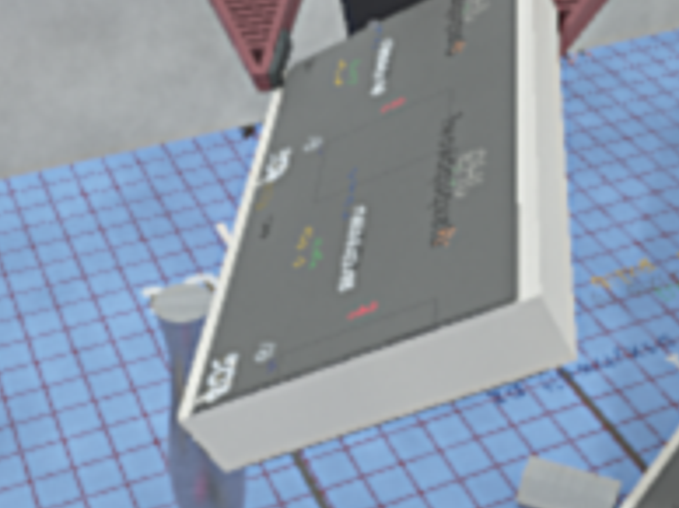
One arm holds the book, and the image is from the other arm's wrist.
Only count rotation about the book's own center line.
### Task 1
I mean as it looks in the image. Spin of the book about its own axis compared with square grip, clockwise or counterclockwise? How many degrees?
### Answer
counterclockwise, 19°
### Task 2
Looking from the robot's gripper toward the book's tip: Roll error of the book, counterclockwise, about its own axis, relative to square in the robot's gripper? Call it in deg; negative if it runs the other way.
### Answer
-19
